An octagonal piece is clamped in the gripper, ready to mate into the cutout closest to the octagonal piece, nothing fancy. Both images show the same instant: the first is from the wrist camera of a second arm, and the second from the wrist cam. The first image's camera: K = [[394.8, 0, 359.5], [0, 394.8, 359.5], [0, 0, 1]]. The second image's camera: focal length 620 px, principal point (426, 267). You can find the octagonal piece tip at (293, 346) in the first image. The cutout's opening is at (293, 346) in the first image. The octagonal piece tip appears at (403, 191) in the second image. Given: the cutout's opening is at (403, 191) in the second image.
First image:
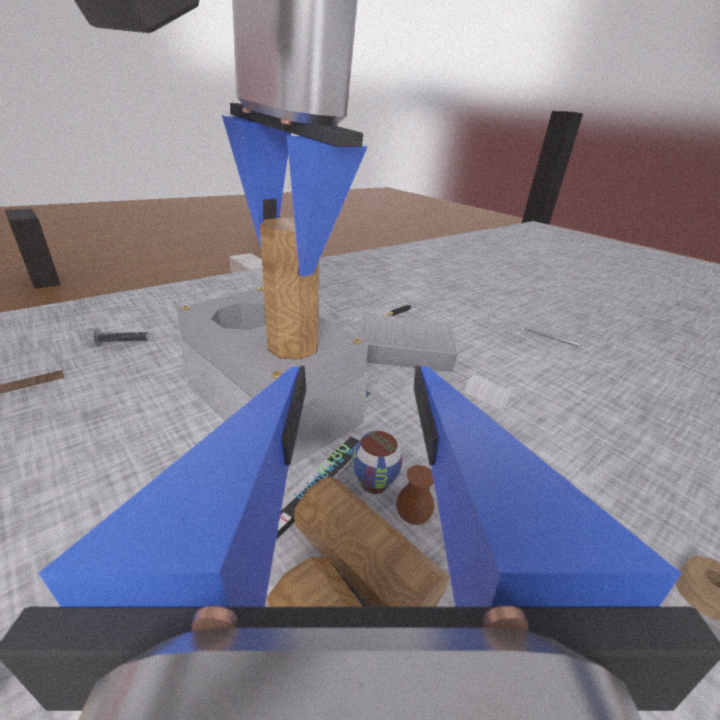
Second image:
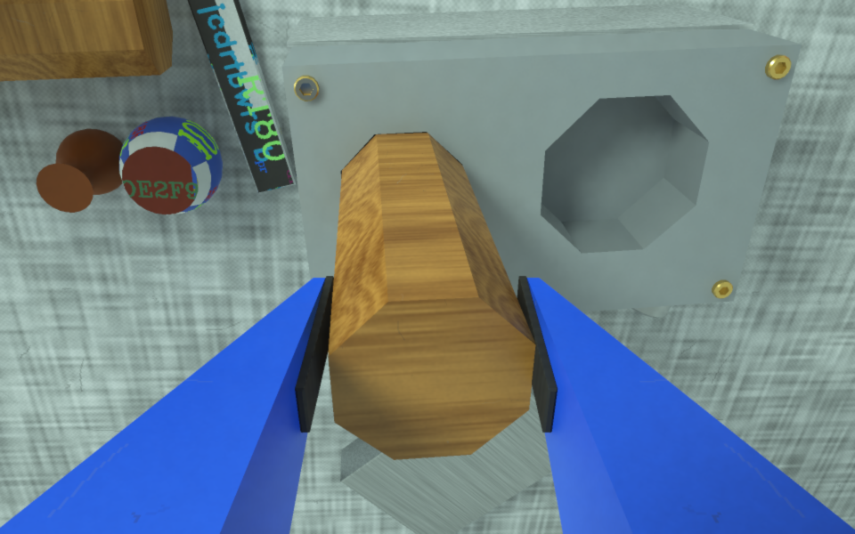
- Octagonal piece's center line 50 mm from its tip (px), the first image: (291, 277)
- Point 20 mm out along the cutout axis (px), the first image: (293, 320)
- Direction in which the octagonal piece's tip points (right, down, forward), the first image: [-0.07, 0.85, 0.52]
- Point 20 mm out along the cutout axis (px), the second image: (407, 222)
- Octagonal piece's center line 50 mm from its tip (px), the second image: (417, 283)
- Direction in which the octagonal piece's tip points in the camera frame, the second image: [-0.09, -0.49, 0.87]
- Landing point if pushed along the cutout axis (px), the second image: (403, 191)
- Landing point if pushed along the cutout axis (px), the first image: (293, 346)
